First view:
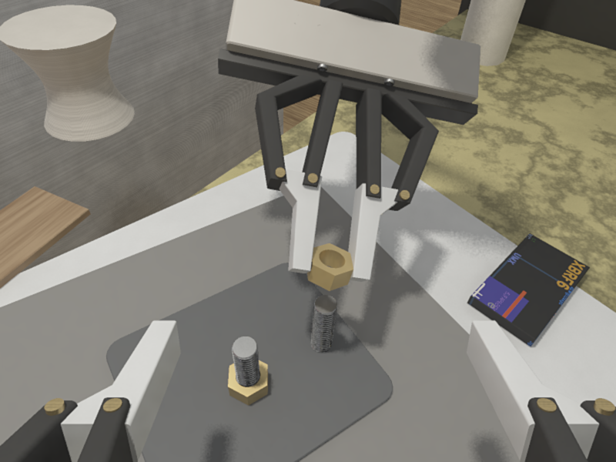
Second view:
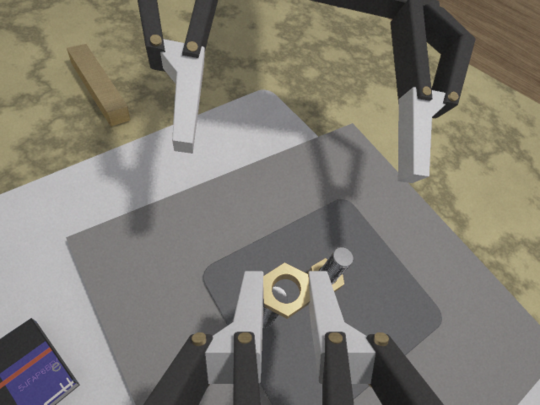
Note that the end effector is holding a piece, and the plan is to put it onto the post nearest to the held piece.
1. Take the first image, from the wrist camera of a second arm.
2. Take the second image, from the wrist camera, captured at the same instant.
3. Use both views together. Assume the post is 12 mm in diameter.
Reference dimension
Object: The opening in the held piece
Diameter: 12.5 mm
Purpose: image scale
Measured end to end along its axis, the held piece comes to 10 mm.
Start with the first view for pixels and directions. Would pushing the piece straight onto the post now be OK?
No. Swing the piece's tail end 9 degrees to the left and 9 degrees nearer to the camera, pivoting on its bottom. Shift the piece 1.1 mm to the right and 3.8 mm nearer to the camera. Then push it straight on.
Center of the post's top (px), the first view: [325, 303]
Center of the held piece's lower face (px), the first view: [326, 274]
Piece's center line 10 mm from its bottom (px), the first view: [332, 259]
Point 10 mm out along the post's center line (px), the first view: [327, 291]
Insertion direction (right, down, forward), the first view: [-0.04, 0.70, 0.72]
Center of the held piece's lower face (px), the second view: [285, 293]
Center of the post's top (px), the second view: [276, 297]
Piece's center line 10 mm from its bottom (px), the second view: [286, 288]
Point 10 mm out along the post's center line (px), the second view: [280, 290]
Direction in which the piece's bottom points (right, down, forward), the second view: [0.00, 0.43, 0.90]
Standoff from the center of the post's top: 18.4 mm
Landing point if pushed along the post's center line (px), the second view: [277, 305]
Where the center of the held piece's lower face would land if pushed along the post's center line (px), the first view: [324, 297]
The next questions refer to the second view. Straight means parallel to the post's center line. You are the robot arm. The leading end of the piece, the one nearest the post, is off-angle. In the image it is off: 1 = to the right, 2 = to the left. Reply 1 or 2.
1
